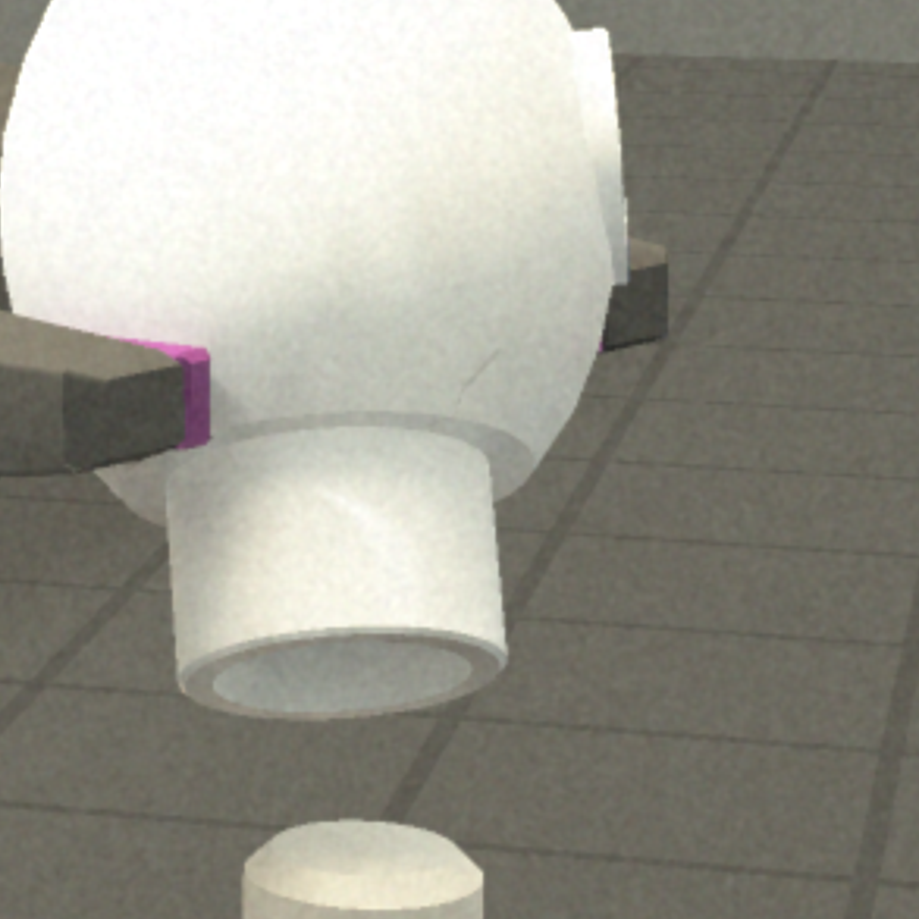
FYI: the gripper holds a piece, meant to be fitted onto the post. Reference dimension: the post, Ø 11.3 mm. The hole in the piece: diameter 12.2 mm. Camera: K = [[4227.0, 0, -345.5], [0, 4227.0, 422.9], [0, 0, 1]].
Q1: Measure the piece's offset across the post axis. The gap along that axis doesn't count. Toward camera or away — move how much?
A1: 1 mm toward the camera.

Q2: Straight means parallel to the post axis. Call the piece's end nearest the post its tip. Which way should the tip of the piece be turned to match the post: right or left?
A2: Left

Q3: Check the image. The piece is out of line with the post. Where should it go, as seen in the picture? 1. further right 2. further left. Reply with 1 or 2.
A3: 1

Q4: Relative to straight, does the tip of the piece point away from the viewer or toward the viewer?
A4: toward

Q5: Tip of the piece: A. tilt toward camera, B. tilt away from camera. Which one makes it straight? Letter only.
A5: B
